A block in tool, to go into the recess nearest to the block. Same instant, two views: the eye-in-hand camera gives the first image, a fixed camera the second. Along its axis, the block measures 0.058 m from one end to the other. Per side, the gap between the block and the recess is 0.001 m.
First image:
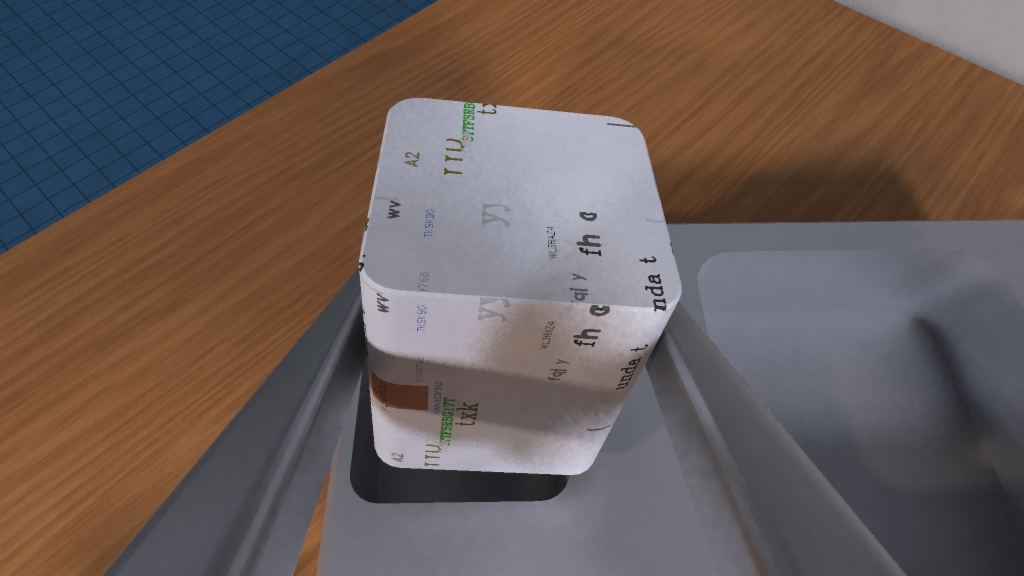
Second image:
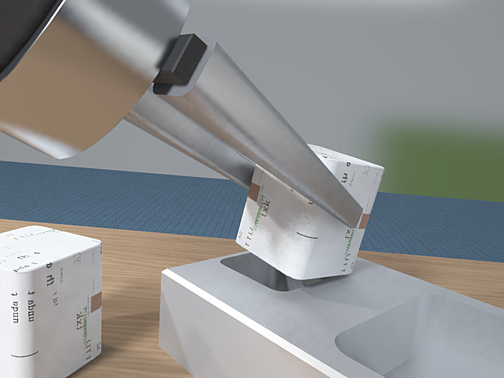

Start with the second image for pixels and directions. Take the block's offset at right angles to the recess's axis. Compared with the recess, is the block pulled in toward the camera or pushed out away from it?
Pulled in
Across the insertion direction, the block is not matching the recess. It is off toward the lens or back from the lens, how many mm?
Toward the lens, 2 mm.
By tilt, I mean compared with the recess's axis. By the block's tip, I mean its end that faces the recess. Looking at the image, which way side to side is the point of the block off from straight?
Left
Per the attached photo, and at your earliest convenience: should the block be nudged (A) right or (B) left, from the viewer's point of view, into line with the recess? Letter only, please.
B
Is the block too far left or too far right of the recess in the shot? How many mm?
Right, 6 mm
